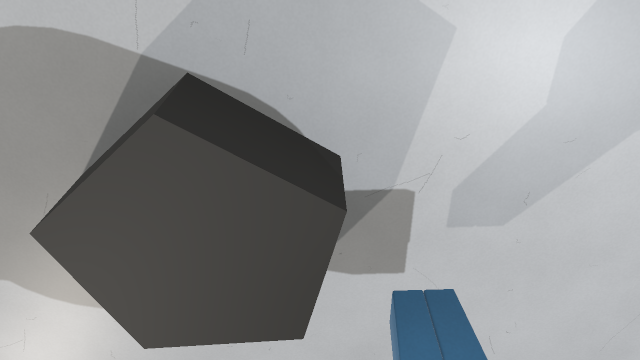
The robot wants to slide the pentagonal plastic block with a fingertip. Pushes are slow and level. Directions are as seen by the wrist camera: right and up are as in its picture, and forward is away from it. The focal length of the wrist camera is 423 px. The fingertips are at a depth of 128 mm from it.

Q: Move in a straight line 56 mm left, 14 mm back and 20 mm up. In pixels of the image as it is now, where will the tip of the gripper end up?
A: [226, 246]

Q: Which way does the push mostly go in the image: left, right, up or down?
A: left

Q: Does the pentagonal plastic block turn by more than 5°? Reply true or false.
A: false
